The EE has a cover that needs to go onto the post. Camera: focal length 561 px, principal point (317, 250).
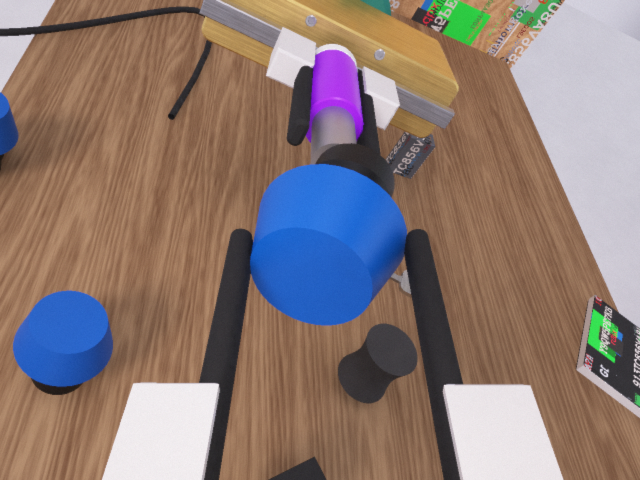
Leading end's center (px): (353, 180)
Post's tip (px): (334, 165)
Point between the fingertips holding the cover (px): (329, 241)
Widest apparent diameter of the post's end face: 48 px
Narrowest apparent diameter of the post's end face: 42 px
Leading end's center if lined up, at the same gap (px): (335, 189)
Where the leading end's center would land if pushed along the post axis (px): (351, 155)
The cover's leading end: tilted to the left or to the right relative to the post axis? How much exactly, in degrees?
15° right
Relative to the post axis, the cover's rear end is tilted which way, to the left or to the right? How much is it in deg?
15° left
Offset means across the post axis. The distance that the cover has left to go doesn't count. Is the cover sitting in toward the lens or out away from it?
in
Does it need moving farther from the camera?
Yes.
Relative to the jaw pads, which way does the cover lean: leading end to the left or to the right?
Right
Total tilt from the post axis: 15°
